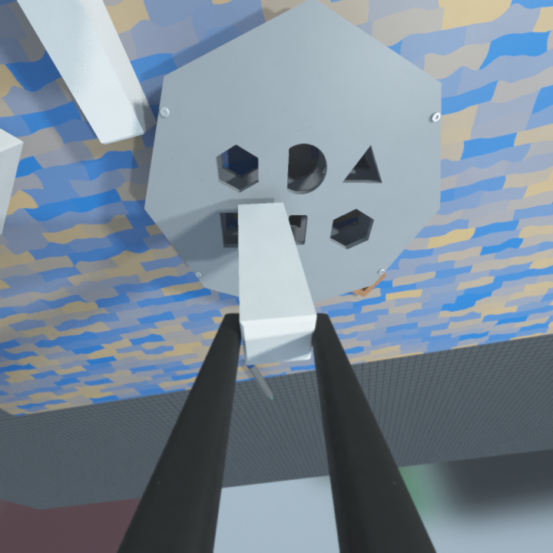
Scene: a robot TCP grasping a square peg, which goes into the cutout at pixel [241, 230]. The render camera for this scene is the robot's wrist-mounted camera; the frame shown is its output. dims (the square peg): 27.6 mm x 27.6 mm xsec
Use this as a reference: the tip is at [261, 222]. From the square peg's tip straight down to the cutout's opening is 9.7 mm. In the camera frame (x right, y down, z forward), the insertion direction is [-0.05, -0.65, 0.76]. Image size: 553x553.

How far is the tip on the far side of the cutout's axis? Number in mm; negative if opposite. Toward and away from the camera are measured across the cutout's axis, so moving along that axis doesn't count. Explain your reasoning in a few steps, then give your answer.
Tip at [261, 222], cutout at [241, 230]
Gap along the axis ≈ 9.7 mm
Pushed straight in, it lands at [261, 215]
Its miss has a component of 16.4 px to the near side
Scale that way ≈ 1.3 px/mm
Offset = 16.4 / 1.3 = 12.6 mm
So: -12.6

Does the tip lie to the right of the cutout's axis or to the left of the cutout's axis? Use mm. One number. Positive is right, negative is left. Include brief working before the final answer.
Tip at [261, 222], cutout at [241, 230]
Gap along the axis ≈ 9.7 mm
Pushed straight in, it lands at [261, 215]
Its miss has a component of 19.0 px right
Scale that way ≈ 1.47 px/mm
Offset = 19.0 / 1.47 = 12.9 mm
So: 12.9

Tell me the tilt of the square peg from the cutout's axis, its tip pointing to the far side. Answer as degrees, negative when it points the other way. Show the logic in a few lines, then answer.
Tip at [261, 222]
50 mm back along its center line: [268, 272]
If it were straight, that would be at [262, 271]
The difference has a component of 0.0 px to the near side
At about 1.54 px/mm, that's 0.0 / 1.54 = 0.0 mm
Its tail end leans asin(0.0 / 50) = 0° that way
So: 0

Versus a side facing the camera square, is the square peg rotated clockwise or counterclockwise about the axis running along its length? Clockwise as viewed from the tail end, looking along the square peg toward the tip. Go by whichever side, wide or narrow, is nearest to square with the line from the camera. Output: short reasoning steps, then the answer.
Across its tip, its midline runs from [241, 223] to [280, 221]
Square to the camera, that would run from [242, 225] to [280, 220]
So it's rolled about 5° clockwise
So: Clockwise

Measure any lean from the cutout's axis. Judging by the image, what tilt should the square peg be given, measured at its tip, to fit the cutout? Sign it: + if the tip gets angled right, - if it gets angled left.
4°

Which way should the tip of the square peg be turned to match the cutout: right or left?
Right

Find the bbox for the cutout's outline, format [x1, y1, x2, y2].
[219, 212, 261, 247]

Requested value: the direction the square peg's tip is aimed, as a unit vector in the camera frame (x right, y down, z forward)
[-0.11, -0.65, 0.75]
